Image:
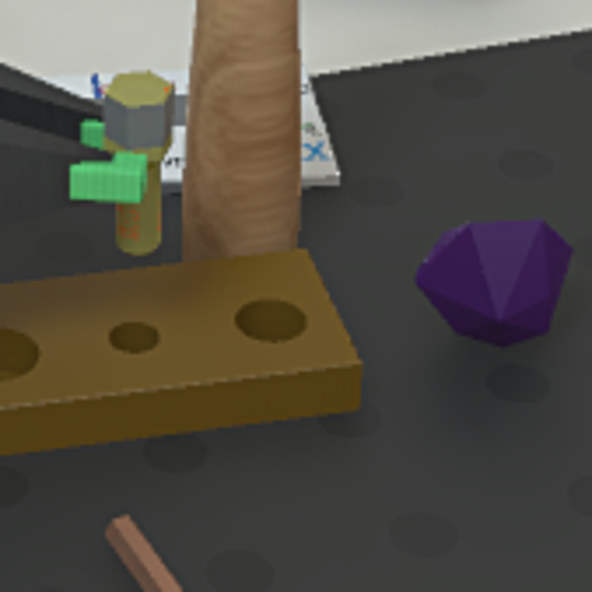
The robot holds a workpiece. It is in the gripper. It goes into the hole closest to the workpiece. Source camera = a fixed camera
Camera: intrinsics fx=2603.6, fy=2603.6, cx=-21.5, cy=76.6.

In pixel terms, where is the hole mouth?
[134, 337]

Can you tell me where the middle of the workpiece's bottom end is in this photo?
[138, 245]

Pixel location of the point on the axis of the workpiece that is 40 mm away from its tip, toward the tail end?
[139, 88]

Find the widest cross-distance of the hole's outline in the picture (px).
52 px

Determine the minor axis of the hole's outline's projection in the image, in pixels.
31 px

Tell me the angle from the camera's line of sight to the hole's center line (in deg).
53 degrees

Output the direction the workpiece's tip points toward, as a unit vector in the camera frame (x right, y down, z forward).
[0.02, 0.85, 0.52]

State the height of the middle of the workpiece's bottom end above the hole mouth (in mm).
25 mm

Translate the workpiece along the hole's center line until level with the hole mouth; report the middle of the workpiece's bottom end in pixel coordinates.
[137, 337]

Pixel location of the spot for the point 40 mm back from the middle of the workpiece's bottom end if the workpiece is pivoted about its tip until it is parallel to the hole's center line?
[139, 88]

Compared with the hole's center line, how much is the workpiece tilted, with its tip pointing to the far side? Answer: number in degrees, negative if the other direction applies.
0

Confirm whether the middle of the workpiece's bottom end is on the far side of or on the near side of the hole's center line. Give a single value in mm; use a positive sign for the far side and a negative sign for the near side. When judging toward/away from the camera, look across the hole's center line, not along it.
0
